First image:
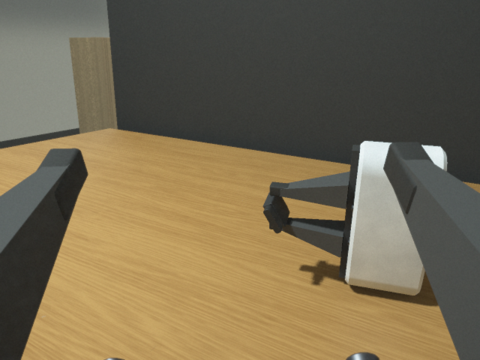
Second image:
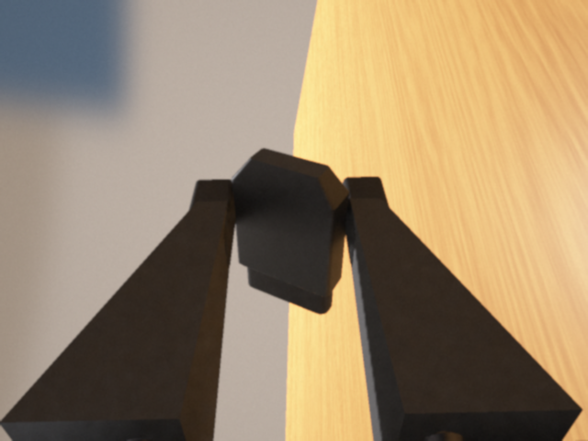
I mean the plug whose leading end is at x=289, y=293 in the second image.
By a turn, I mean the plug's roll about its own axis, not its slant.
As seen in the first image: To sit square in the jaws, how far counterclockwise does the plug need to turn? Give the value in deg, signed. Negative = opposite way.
-30
